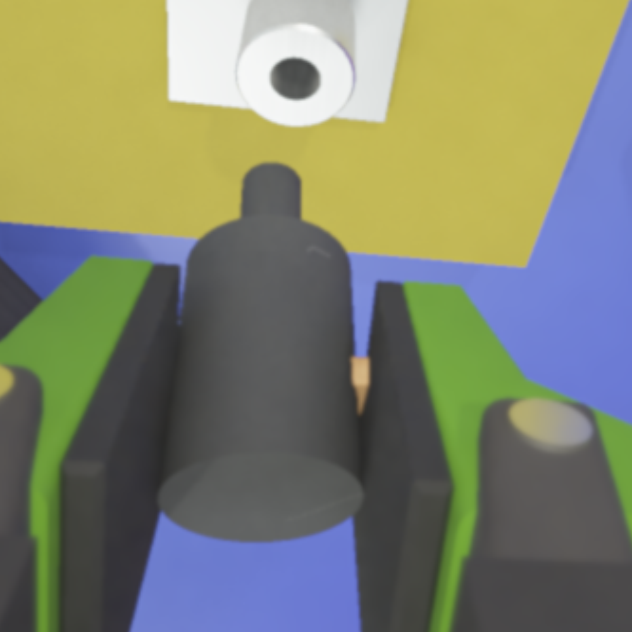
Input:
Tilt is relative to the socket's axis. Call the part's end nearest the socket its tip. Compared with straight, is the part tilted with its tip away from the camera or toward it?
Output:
It's tilted with its tip toward the camera.
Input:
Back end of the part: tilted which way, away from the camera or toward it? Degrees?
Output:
Away from the camera, 4.9°
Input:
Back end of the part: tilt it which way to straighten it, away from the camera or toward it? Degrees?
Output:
Toward the camera, 4.9°
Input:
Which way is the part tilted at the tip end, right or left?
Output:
Left
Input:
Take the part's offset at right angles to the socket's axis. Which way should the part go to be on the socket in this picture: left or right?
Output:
right
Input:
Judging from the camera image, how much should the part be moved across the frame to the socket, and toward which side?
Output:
1.4 mm toward the right
